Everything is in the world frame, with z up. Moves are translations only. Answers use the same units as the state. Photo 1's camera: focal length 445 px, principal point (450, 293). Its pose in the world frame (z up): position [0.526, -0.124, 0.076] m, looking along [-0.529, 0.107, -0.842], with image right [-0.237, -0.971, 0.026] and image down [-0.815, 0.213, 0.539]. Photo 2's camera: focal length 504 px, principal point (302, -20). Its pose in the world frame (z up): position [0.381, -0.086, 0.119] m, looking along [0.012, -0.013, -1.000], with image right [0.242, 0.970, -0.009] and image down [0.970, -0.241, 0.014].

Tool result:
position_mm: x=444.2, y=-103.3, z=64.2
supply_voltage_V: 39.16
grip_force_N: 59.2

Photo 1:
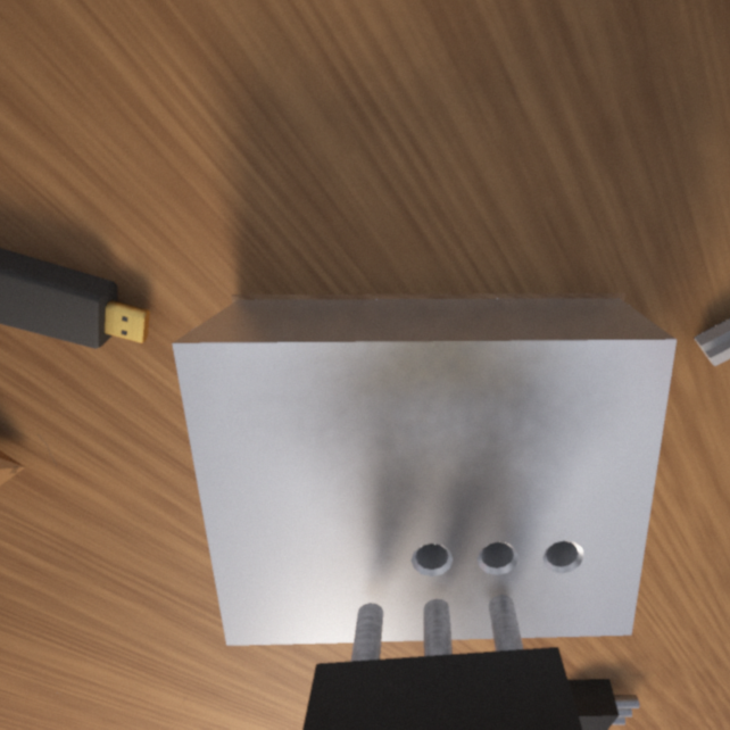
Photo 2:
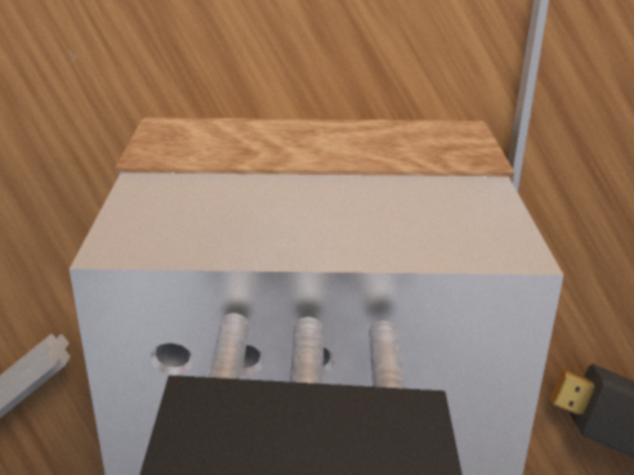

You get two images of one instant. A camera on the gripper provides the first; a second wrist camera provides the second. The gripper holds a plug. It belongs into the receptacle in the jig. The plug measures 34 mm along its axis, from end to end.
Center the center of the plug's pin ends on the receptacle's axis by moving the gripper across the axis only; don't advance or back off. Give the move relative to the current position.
x=6.1, y=-13.1, z=-2.8
